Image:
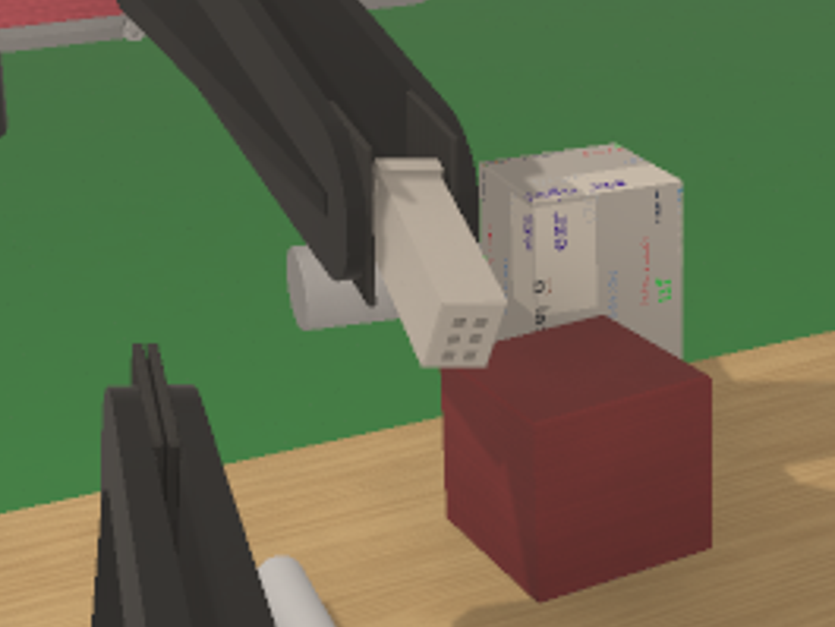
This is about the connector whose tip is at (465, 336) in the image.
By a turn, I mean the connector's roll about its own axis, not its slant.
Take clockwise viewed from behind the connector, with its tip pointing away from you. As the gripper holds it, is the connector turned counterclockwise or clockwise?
Counterclockwise

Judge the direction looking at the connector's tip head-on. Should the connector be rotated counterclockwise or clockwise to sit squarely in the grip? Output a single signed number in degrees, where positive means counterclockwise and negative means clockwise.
8

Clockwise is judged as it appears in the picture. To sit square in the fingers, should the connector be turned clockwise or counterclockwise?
Counterclockwise
